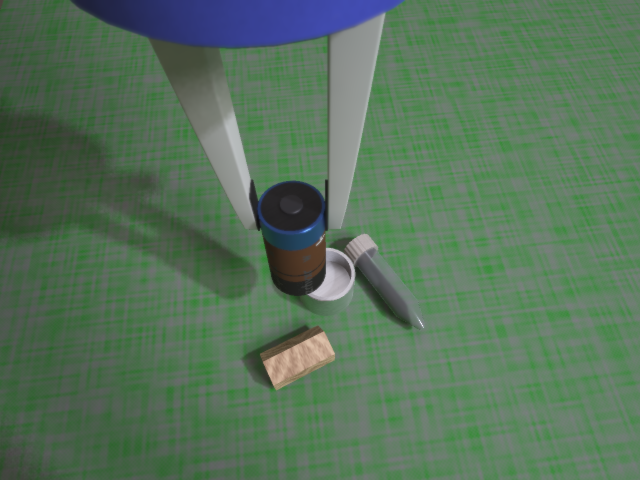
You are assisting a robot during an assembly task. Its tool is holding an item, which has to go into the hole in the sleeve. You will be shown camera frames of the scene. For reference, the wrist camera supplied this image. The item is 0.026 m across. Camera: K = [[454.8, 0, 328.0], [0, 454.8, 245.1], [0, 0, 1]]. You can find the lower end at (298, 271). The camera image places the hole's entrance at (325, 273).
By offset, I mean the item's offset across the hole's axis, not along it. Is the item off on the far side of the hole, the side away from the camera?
No
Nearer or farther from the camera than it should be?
nearer
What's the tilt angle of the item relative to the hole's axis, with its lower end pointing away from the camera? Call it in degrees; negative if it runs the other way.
-5.2
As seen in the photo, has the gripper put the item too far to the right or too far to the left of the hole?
It has put it too far to the left.
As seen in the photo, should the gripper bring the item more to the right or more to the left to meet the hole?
It should bring it more to the right.
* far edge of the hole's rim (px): (323, 250)
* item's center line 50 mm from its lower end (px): (291, 205)
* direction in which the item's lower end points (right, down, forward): [0.00, 0.55, 0.84]
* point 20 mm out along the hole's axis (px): (325, 256)
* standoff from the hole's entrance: 32 mm
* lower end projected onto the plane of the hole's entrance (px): (302, 297)
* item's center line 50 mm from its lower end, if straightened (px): (290, 215)
